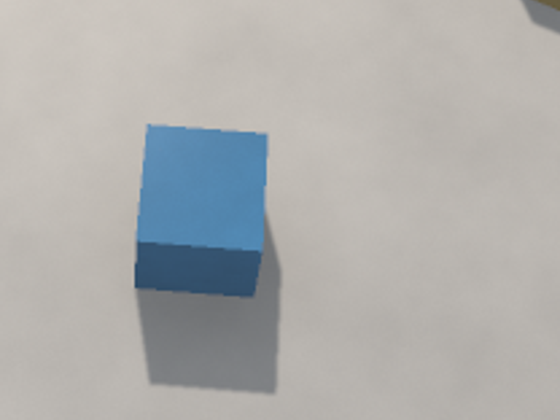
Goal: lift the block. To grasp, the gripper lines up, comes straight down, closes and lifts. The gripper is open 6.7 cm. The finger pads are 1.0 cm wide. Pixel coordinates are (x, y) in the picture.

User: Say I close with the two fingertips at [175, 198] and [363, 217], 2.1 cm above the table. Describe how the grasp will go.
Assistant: A finger hits the block on the way in.
